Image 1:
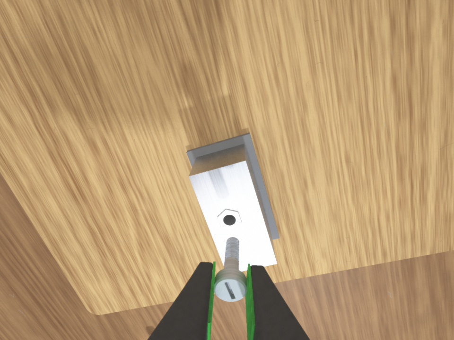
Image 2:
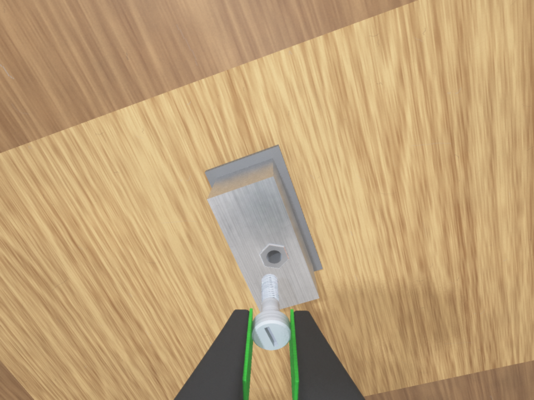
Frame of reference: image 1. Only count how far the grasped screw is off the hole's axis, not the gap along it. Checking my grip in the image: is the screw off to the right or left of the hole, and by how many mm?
Right, 3 mm
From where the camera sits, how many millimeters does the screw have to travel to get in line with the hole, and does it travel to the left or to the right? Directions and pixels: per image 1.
3 mm, to the left
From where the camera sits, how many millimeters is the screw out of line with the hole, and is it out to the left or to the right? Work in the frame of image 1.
3 mm, to the right
